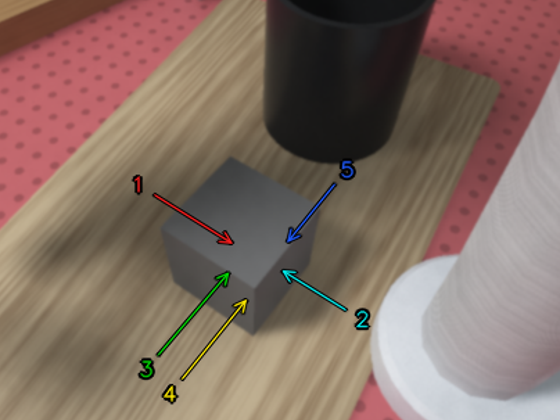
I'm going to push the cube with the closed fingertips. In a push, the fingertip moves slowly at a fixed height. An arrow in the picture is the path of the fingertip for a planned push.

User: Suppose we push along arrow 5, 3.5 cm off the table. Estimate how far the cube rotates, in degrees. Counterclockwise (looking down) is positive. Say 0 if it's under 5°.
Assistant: -24
